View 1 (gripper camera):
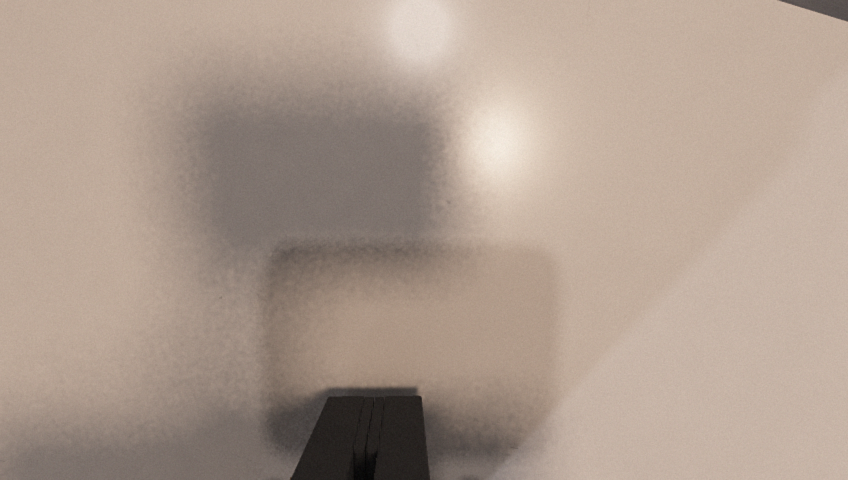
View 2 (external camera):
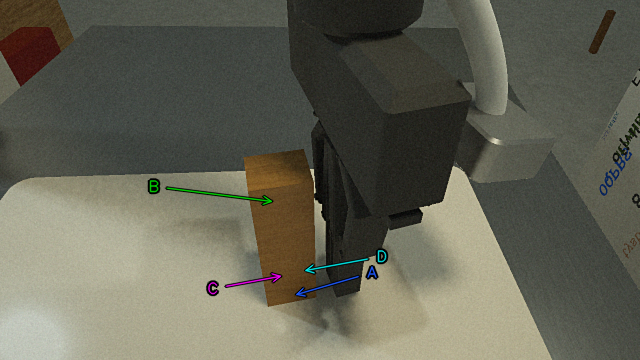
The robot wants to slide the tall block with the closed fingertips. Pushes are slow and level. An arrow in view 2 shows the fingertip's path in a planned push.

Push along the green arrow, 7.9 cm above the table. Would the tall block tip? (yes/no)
yes
